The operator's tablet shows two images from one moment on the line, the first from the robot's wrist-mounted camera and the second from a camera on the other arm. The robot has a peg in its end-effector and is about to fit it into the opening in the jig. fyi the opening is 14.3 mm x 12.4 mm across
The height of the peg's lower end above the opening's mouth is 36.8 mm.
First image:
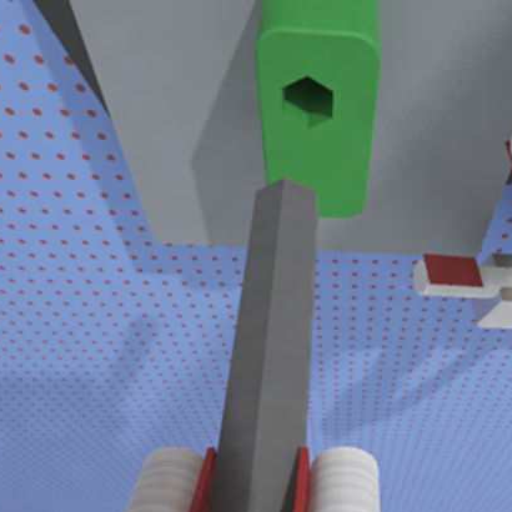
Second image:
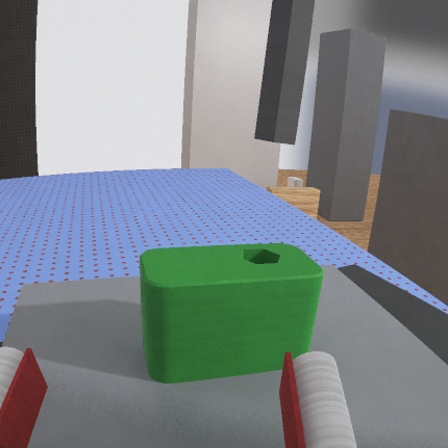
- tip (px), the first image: (288, 205)
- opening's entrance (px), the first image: (307, 103)
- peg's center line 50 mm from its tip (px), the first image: (266, 422)
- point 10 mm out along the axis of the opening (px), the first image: (305, 130)
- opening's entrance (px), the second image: (260, 256)
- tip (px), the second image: (275, 141)
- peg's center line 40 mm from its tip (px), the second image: (292, 14)
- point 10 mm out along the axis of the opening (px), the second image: (263, 226)
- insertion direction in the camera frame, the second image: [-0.06, 0.89, 0.45]
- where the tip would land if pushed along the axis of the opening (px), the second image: (264, 253)
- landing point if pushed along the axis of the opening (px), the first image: (297, 94)
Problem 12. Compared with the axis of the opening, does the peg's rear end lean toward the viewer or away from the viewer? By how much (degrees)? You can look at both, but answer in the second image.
away, 1.4 deg
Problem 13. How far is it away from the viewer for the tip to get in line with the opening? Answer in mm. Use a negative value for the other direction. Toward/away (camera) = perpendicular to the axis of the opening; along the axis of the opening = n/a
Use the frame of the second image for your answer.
-3.0
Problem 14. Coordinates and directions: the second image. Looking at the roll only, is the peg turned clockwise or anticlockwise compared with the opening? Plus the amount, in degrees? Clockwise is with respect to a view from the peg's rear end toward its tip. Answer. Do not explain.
anticlockwise, 3.9 deg
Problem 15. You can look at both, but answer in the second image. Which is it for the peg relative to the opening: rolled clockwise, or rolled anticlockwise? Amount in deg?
anticlockwise, 3.9 deg
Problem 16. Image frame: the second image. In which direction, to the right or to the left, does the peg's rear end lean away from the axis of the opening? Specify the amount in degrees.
right, 3.2 deg
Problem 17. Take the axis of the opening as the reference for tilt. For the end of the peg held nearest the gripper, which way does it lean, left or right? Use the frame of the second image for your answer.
right
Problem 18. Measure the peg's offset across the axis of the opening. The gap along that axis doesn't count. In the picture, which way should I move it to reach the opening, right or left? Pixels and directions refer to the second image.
left
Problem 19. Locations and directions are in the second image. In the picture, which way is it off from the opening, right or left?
right
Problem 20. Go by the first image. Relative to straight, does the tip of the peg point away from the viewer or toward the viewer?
away
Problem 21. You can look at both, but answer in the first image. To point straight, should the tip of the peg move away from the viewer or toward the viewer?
toward
